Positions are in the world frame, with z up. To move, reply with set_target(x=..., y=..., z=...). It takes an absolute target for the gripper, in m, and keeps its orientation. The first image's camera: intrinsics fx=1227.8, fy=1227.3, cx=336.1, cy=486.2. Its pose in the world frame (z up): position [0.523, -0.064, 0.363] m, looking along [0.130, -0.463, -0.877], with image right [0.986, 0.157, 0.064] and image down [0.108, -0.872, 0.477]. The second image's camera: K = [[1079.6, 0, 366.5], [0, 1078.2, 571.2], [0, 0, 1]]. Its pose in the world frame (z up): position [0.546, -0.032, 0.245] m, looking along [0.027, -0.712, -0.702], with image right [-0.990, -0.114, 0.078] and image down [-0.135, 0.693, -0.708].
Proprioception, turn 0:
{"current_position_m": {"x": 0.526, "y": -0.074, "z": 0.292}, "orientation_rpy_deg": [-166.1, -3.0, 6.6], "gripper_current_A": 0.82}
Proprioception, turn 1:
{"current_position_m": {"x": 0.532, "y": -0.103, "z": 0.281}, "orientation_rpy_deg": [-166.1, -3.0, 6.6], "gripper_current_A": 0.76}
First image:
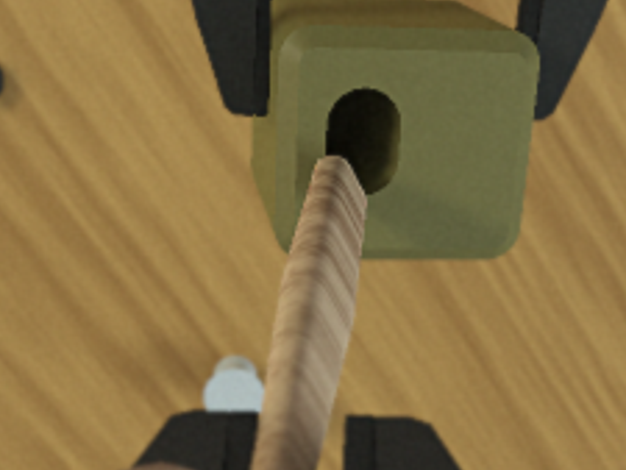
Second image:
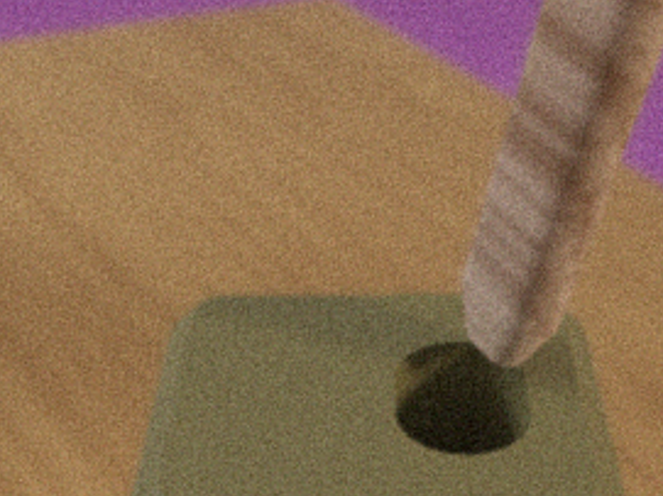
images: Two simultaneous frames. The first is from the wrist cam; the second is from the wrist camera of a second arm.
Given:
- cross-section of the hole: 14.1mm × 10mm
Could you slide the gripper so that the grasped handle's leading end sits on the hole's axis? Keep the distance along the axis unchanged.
set_target(x=0.534, y=-0.098, z=0.281)
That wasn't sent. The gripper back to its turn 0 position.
set_target(x=0.526, y=-0.074, z=0.292)
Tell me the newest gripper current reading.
0.76 A
